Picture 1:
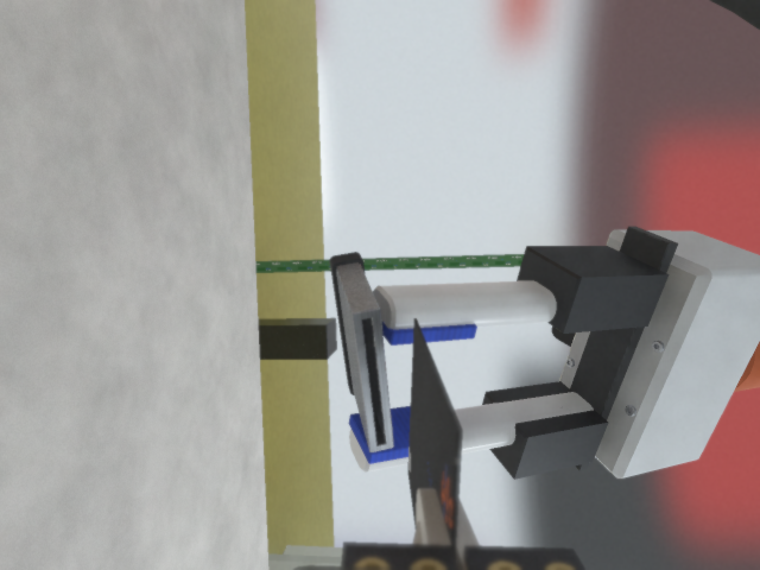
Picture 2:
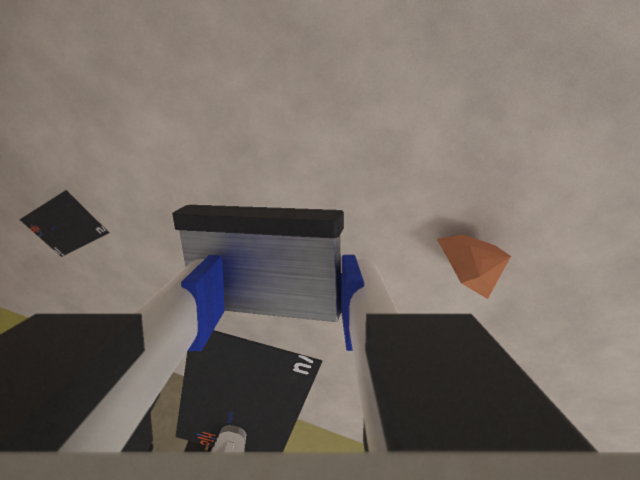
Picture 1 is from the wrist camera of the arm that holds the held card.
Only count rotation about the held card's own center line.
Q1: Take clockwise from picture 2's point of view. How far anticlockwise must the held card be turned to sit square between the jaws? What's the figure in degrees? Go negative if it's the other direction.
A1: 0.0
